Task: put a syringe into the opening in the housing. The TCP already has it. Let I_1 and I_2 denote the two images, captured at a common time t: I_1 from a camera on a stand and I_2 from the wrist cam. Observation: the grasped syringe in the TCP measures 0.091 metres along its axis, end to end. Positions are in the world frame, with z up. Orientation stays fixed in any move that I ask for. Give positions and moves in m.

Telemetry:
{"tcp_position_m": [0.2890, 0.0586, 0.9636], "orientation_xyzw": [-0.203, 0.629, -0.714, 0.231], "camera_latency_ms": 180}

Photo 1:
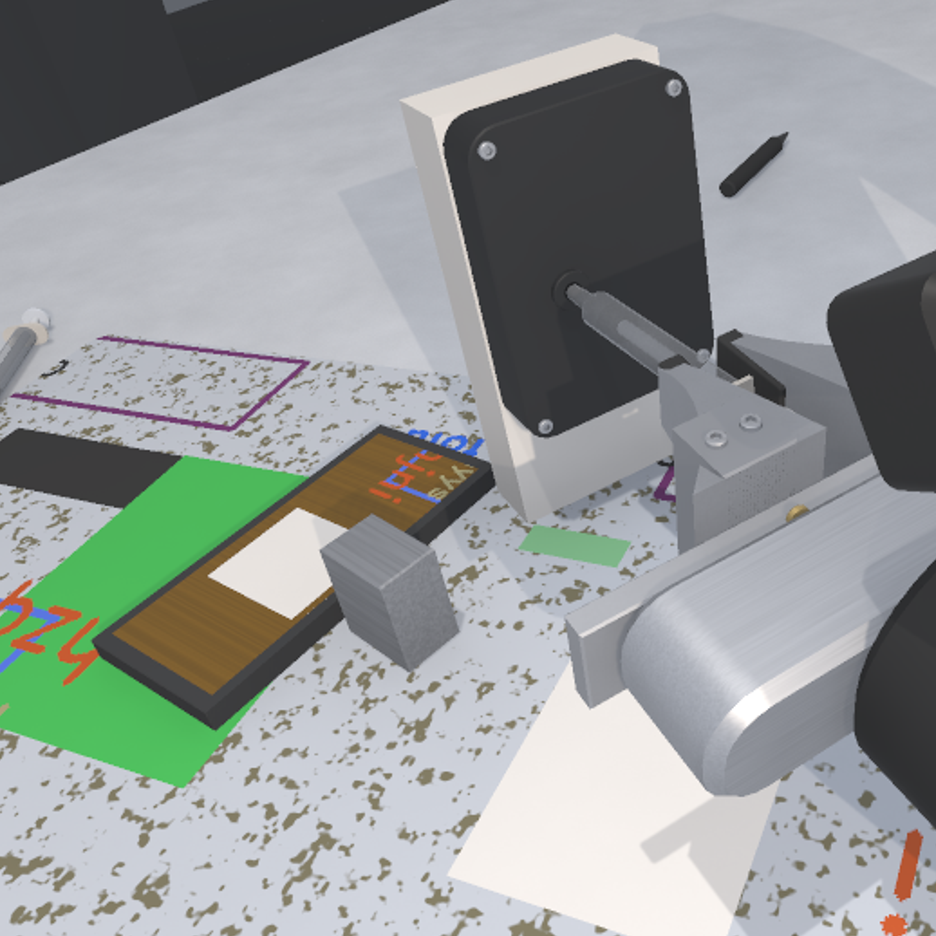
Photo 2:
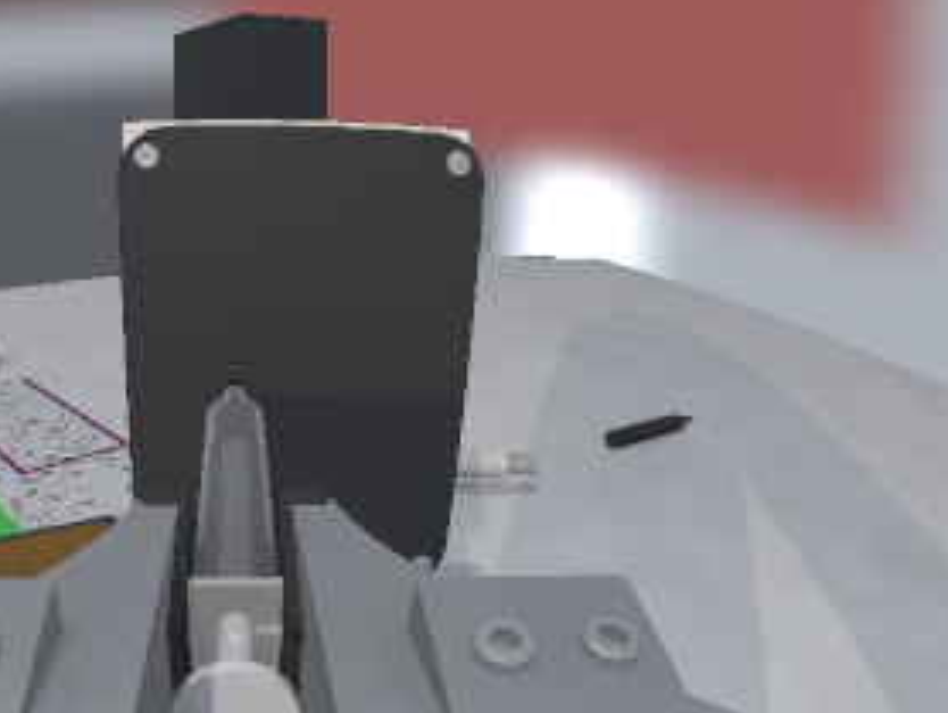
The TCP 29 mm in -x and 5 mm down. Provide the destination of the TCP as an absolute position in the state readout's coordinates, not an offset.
[0.2600, 0.0586, 0.9586]
